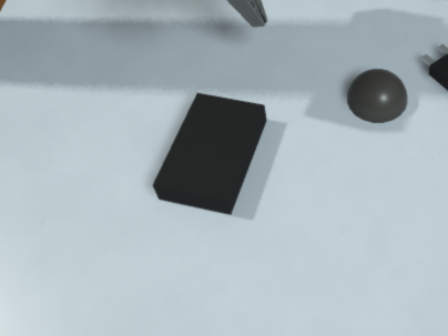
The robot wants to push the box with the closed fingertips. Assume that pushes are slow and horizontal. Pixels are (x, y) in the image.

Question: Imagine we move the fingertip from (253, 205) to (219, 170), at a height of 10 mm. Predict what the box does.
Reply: It slides, and turns clockwise by about 15° (seen from above).
